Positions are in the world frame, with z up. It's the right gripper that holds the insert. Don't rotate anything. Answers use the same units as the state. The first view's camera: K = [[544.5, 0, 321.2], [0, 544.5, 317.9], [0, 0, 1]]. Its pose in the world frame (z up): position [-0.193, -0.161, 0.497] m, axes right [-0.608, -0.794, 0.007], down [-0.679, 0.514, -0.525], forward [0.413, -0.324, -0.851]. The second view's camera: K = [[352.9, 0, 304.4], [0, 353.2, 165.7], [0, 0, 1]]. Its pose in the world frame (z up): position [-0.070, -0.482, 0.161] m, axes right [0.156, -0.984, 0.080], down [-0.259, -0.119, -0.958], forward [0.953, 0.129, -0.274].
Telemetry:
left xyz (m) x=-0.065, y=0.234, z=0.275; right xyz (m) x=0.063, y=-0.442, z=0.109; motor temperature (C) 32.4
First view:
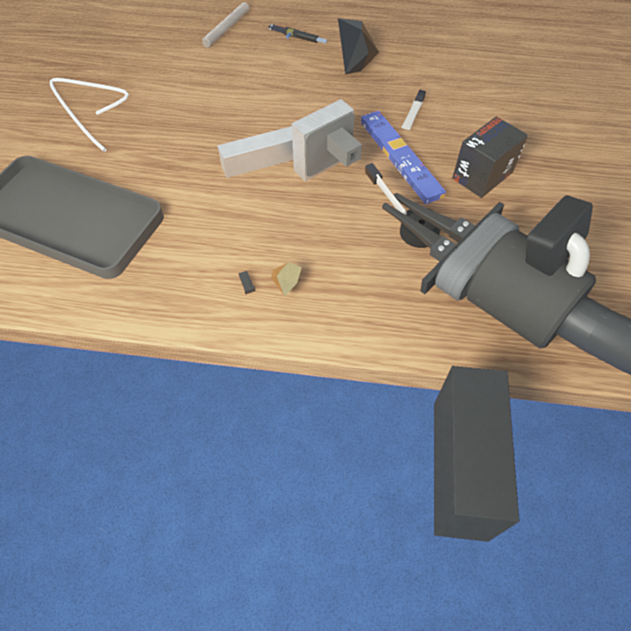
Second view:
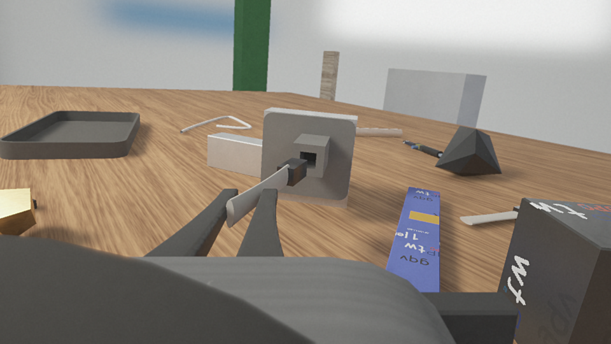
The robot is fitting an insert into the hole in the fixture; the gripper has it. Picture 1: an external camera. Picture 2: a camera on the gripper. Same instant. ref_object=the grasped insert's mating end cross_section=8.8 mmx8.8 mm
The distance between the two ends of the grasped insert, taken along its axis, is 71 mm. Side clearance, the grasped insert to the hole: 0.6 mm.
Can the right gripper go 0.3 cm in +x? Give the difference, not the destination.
x=0.003, y=0.000, z=0.000

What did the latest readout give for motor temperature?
32.4 C

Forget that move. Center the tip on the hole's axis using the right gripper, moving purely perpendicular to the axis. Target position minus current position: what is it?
x=0.000, y=-0.001, z=-0.003
